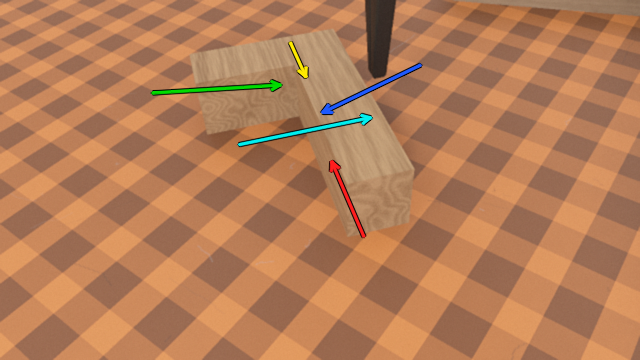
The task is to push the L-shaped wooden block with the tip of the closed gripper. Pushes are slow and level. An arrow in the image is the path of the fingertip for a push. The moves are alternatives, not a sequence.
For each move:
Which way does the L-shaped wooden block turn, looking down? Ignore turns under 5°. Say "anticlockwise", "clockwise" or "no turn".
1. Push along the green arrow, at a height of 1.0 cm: clockwise
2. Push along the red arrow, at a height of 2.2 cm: no turn
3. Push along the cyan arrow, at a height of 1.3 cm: anticlockwise
